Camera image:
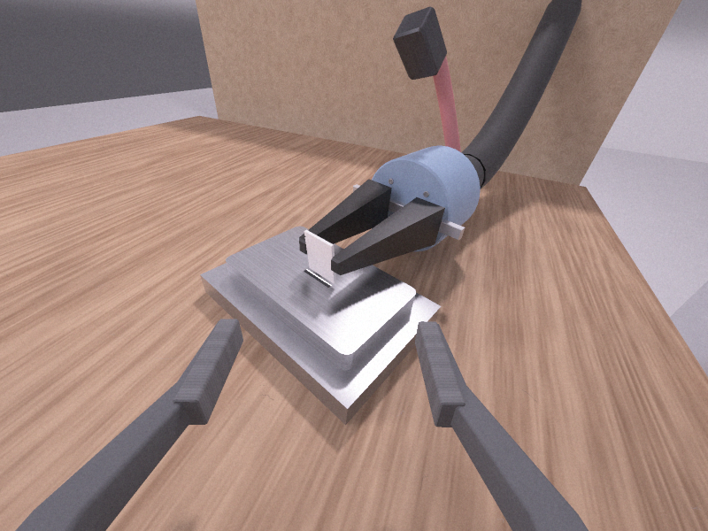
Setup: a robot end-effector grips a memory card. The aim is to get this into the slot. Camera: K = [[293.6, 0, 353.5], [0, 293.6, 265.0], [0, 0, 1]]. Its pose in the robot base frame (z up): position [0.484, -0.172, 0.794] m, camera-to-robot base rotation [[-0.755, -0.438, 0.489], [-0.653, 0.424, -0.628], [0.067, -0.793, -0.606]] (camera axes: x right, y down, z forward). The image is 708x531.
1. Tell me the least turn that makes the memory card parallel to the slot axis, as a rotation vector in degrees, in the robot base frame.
[6, 0, 0]
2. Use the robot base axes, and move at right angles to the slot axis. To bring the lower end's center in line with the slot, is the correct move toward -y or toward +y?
+y
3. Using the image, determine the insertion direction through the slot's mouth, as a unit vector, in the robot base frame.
[0.00, 0.00, -1.00]
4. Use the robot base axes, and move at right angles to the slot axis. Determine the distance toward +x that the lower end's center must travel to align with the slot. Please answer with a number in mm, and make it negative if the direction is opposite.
3.4
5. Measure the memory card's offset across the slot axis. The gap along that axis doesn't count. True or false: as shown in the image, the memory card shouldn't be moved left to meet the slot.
False
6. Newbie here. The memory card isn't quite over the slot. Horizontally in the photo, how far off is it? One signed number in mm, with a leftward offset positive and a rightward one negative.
-3.7 mm
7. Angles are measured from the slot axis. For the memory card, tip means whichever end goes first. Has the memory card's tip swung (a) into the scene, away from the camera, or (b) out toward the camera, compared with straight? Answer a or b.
a
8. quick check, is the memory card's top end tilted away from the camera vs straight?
no
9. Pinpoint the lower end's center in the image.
(322, 275)
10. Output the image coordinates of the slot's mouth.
(317, 278)
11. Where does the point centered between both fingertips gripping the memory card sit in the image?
(317, 256)
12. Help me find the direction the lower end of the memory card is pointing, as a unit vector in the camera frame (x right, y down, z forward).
[0.01, 0.74, 0.67]
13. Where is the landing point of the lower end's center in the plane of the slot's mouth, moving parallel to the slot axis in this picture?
(322, 279)
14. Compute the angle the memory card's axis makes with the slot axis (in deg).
6°
